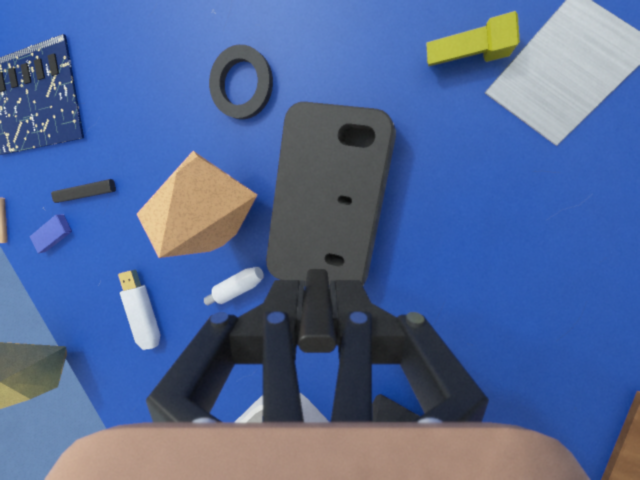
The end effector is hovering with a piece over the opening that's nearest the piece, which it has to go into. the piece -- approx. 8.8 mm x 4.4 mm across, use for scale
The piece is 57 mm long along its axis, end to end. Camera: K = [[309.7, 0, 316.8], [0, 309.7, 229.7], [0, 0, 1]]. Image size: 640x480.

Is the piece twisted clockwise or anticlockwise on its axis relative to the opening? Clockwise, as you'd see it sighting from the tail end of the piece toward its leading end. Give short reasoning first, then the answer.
Across its leading end, its midline runs from (306, 274) to (327, 274)
Matched to the opening, that would run from (306, 272) to (327, 275)
So it's rolled about 9° anticlockwise
=> Anticlockwise
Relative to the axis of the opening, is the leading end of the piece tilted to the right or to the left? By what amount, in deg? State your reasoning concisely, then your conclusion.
Leading end at (317, 274)
50 mm back along its center line: (317, 330)
If it were straight, that would be at (257, 326)
The difference has a component of 56.9 px to the right
At about 3.61 px/mm, that's 56.9 / 3.61 = 15.8 mm
Its tail end leans asin(15.8 / 50) = 18° that way, so its leading end points to the left
=> Left, 18 degrees
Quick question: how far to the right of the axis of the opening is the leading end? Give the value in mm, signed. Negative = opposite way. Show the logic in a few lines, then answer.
Leading end at (317, 274), opening at (334, 259)
Gap along the axis ≈ 22.5 mm
Pushed straight in, it lands at (332, 261)
Its miss has a component of 2.3 px to the left
Scale that way ≈ 2.01 px/mm
Offset = 2.3 / 2.01 = 1.1 mm
=> -1.1
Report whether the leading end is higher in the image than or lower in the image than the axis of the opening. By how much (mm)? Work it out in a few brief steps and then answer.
Leading end at (317, 274), opening at (334, 259)
Gap along the axis ≈ 22.5 mm
Pushed straight in, it lands at (332, 261)
Its miss has a component of 1.3 px toward the bottom of the picture
Scale that way ≈ 2.02 px/mm
Offset = 1.3 / 2.02 = 0.6 mm
=> Lower, 0.6 mm
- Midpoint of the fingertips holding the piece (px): (317, 292)
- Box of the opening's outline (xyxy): [324, 253, 344, 266]
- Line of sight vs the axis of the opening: 21 degrees
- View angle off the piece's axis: 16 degrees
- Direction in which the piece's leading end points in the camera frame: [0.00, -0.15, 0.99]
